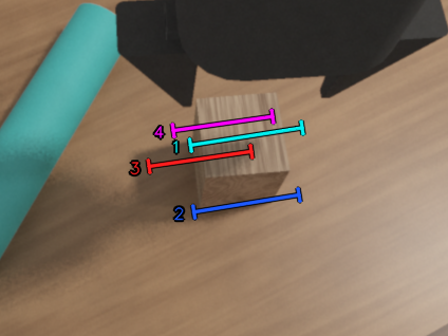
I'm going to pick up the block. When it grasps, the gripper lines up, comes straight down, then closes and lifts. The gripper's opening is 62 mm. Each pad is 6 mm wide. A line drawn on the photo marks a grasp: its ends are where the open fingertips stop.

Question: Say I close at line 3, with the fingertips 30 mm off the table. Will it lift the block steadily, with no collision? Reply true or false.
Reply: false
